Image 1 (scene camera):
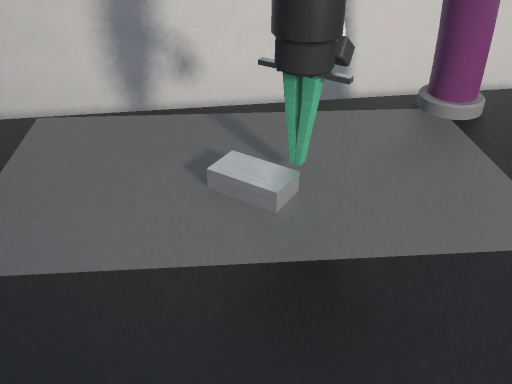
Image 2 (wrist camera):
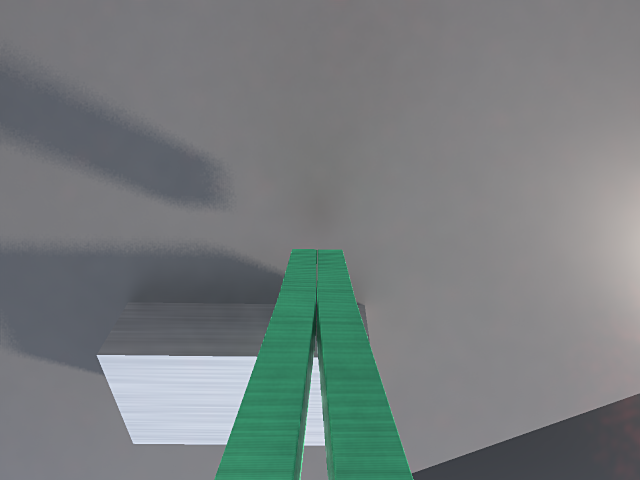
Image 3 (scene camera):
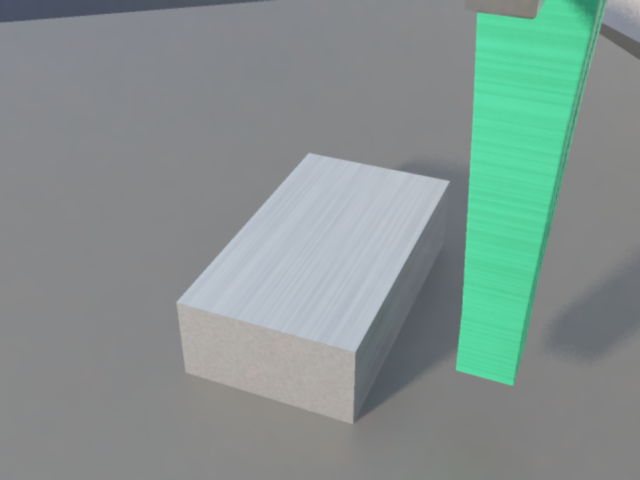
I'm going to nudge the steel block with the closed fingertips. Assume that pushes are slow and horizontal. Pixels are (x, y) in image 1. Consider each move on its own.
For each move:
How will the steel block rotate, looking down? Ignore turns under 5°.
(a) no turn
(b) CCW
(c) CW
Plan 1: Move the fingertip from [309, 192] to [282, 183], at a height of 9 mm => b
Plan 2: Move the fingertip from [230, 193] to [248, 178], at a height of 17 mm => a
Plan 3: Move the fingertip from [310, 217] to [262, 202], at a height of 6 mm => c
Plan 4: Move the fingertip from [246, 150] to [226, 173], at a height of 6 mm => b
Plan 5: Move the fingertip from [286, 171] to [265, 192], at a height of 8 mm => c
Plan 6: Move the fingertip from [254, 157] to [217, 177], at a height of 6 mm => b
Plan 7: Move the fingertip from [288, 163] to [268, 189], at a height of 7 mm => c
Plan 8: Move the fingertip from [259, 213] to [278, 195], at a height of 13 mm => b
